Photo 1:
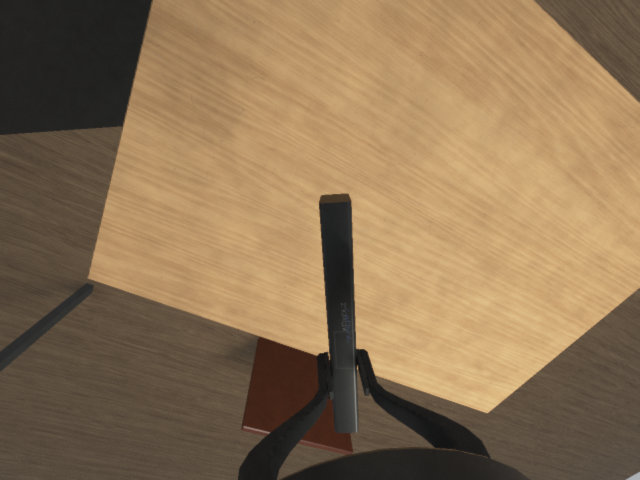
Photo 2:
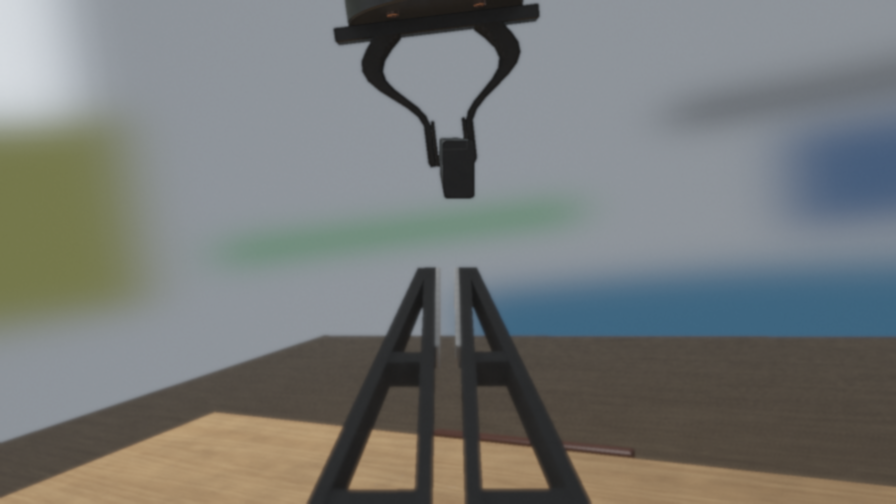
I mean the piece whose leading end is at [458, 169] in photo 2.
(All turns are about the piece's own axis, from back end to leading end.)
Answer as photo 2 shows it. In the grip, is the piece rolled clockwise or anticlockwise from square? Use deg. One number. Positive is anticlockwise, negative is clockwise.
-6
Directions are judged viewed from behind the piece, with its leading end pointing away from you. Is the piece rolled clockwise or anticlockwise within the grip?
Anticlockwise
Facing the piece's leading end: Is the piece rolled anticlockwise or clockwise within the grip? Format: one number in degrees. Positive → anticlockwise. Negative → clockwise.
-6
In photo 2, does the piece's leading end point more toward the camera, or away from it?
Toward
